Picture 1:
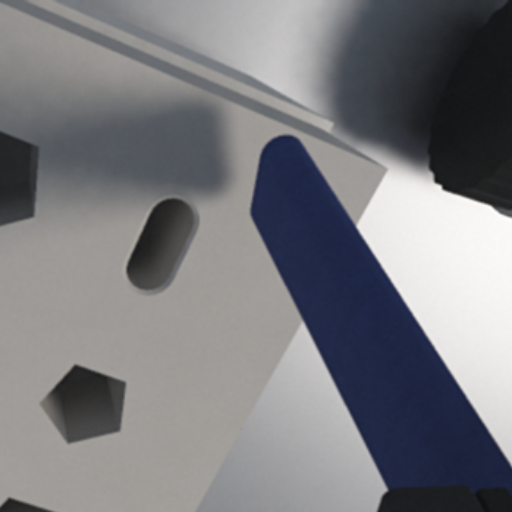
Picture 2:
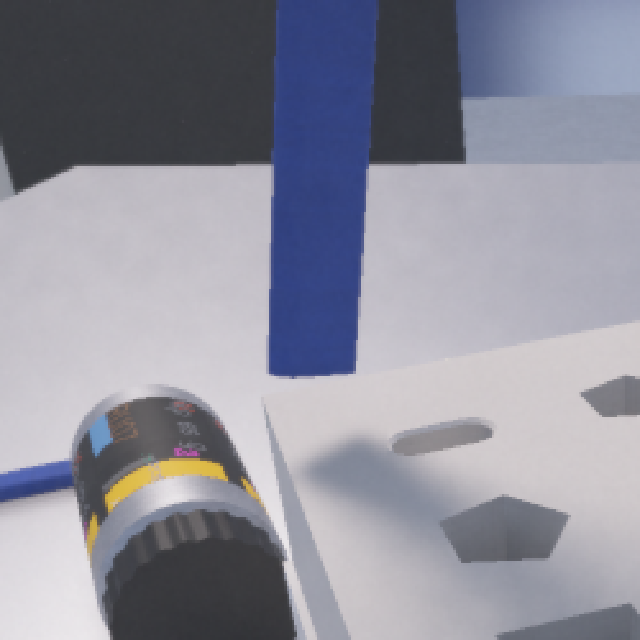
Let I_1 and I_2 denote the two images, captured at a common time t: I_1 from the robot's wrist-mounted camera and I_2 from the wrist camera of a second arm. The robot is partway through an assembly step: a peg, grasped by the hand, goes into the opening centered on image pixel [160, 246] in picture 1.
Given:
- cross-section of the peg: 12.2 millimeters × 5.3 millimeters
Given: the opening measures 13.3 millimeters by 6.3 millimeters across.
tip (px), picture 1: (276, 181)
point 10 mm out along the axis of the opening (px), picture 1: (172, 270)
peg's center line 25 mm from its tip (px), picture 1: (343, 301)
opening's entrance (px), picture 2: (442, 435)
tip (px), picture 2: (312, 371)
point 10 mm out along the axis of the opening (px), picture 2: (435, 362)
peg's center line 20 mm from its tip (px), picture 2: (319, 204)
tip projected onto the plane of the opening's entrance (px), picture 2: (322, 434)
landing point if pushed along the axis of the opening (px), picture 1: (258, 165)
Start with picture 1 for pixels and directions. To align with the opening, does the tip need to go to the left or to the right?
left
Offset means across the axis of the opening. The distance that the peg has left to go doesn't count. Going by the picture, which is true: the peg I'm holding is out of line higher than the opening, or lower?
higher
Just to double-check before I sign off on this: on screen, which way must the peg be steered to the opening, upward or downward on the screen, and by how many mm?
Downward, 10.7 mm
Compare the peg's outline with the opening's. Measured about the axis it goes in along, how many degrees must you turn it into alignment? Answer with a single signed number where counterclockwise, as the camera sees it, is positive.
-23 degrees
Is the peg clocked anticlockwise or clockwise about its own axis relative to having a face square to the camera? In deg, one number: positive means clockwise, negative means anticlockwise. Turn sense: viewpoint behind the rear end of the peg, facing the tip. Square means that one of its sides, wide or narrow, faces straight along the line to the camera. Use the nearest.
35
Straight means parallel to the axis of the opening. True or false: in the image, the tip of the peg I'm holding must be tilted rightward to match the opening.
True
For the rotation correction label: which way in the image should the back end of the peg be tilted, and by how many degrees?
Left, 3°
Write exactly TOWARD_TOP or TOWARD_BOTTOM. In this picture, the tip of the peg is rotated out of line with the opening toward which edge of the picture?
TOWARD_TOP
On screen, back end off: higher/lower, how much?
Lower, 15°
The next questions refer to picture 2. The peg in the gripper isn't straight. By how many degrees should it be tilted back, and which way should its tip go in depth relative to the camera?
11°, tip away from the camera
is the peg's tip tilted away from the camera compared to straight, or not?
no
